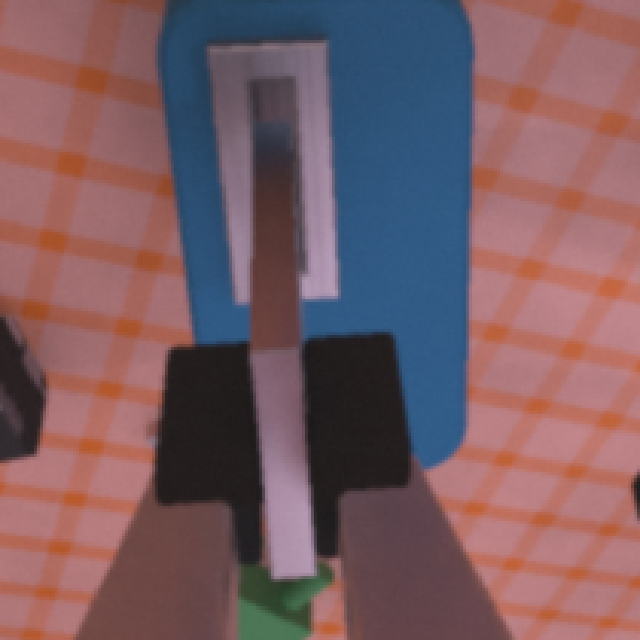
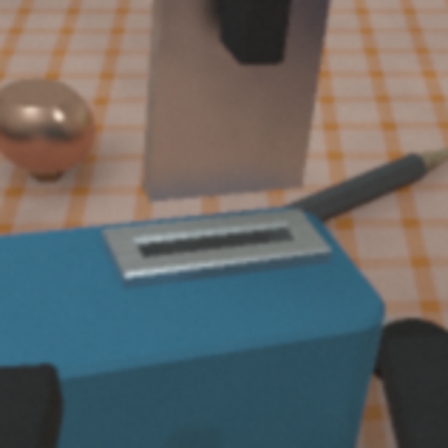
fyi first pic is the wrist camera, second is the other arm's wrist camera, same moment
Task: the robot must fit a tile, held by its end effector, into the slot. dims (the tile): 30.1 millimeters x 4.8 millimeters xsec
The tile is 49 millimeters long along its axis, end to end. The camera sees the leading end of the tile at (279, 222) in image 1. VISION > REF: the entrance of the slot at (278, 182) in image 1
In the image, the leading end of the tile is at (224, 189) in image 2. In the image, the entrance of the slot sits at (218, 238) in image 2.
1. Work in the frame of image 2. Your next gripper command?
It's lined up and straight, so push it straight in.
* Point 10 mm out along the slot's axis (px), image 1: (279, 218)
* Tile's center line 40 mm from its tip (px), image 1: (284, 416)
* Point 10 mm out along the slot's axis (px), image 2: (223, 193)
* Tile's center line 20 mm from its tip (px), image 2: (234, 90)
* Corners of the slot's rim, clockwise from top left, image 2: (137, 240), (286, 223), (297, 237), (145, 255)
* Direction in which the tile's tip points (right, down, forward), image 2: [-0.14, 0.83, 0.54]
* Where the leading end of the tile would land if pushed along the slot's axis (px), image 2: (218, 238)
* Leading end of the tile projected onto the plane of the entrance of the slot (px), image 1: (278, 182)
